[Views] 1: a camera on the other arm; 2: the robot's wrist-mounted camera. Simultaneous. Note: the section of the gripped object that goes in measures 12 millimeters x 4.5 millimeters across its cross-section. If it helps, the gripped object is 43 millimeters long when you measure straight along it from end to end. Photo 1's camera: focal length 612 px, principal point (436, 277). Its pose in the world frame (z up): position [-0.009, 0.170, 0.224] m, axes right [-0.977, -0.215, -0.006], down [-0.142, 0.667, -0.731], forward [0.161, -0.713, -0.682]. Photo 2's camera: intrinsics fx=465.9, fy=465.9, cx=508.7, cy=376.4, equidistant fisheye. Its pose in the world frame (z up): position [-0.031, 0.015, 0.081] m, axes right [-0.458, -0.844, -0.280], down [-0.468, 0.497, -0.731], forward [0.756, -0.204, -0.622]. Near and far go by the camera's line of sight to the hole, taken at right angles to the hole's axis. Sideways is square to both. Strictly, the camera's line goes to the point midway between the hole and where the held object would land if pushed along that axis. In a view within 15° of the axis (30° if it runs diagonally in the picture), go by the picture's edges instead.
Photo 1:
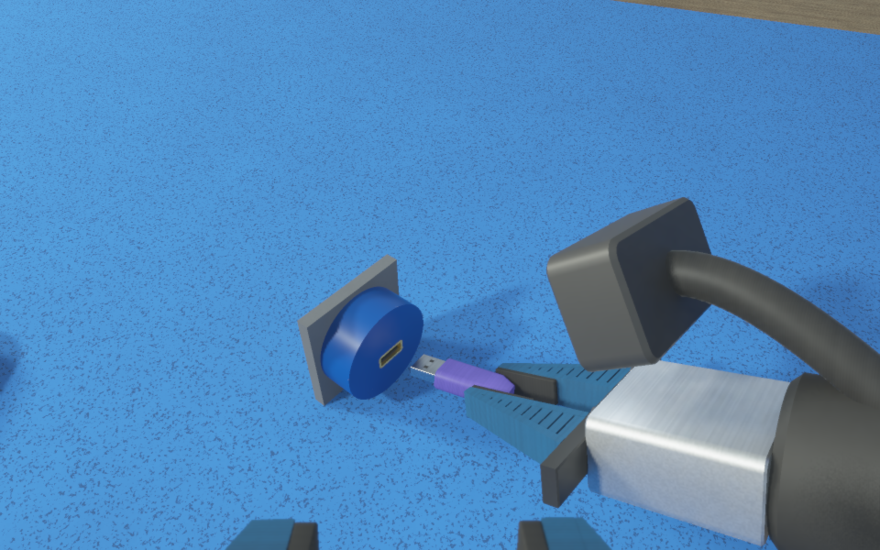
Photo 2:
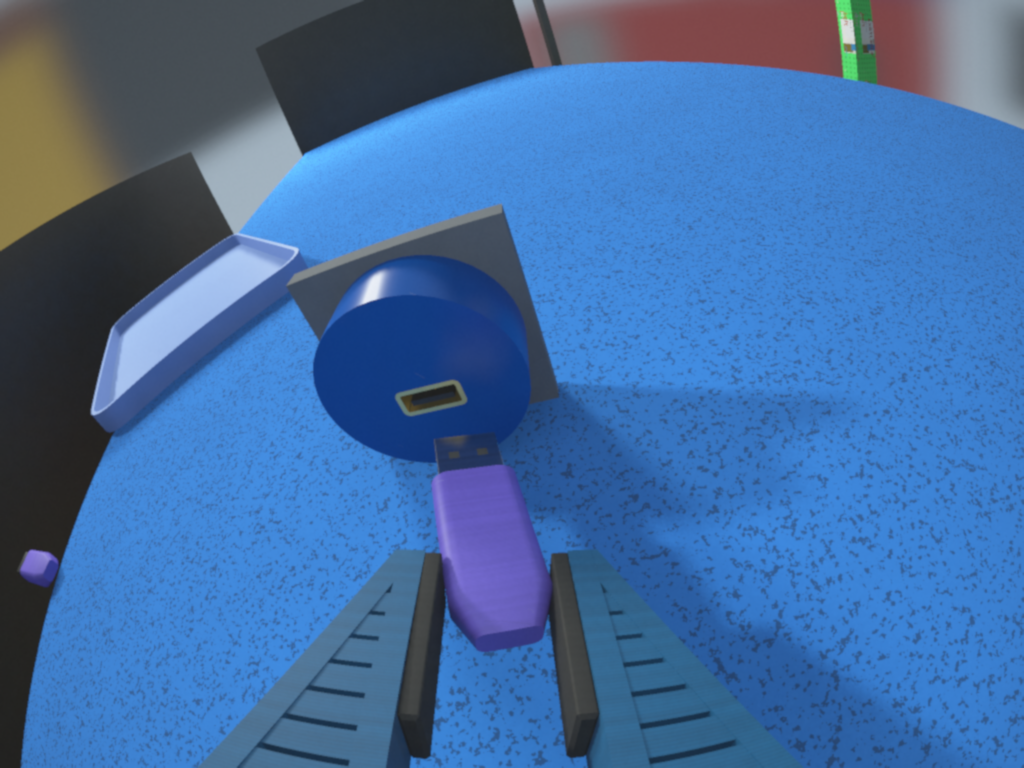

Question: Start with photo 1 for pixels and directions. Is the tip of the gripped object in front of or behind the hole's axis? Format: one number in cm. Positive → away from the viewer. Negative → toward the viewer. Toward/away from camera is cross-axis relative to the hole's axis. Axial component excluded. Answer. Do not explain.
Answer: 0.78
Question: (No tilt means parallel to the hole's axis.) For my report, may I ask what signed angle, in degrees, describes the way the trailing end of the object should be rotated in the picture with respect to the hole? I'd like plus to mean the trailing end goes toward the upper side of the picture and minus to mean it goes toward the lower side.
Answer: -14°
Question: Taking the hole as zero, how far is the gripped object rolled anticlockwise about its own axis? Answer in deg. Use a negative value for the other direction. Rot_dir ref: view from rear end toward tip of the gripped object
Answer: -18
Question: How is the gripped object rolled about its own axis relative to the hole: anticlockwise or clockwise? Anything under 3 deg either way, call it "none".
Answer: clockwise
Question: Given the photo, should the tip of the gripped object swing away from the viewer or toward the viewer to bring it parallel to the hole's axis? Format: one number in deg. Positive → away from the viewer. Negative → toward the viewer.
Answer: 2
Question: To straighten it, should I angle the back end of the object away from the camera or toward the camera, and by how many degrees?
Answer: Toward the camera, 2 degrees
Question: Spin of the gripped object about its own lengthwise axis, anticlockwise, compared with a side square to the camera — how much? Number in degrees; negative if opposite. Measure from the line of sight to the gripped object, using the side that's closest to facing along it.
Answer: 36
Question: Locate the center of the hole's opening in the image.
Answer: (391, 353)
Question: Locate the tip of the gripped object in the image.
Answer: (416, 364)
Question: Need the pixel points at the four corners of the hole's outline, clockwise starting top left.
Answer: (380, 359), (400, 341), (401, 349), (381, 366)
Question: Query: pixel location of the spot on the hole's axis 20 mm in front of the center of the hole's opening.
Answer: (426, 378)
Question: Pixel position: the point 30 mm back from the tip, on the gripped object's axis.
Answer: (481, 385)
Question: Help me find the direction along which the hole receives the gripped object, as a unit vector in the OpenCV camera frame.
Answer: [-0.77, -0.43, 0.47]
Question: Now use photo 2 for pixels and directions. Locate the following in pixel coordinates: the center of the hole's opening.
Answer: (430, 398)
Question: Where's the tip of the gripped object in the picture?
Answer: (464, 443)
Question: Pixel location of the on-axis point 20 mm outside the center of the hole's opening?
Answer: (419, 475)
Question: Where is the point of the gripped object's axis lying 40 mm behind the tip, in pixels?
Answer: (505, 621)
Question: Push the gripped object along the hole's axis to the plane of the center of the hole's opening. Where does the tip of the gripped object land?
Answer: (466, 411)
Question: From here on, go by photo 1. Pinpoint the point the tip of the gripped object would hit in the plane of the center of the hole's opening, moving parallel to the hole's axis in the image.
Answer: (401, 354)
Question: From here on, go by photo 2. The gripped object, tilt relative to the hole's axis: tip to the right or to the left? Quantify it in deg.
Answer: left, 9 deg
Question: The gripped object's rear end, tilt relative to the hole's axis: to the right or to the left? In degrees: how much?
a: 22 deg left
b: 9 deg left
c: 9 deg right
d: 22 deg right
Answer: c
